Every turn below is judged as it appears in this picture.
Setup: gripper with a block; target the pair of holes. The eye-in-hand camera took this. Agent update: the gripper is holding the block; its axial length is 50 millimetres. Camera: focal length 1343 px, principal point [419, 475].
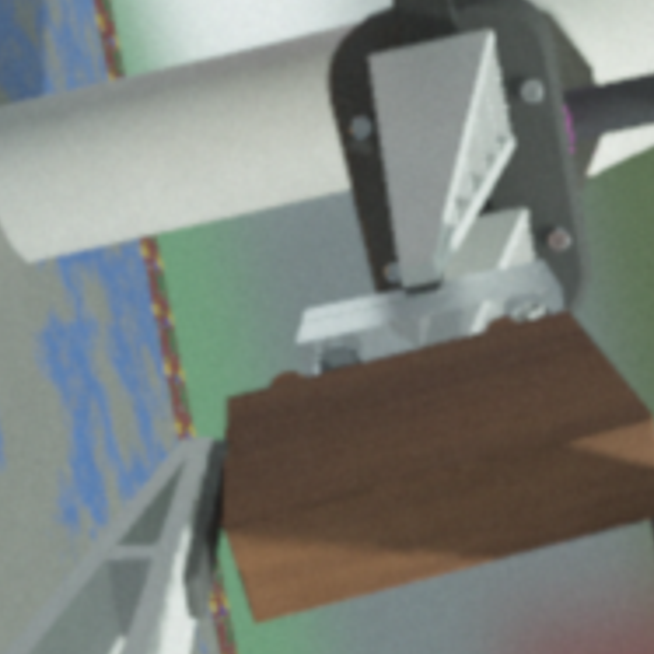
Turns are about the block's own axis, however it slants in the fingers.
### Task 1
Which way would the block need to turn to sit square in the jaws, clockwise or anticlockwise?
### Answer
Clockwise
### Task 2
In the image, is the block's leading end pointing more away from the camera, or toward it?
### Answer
Away
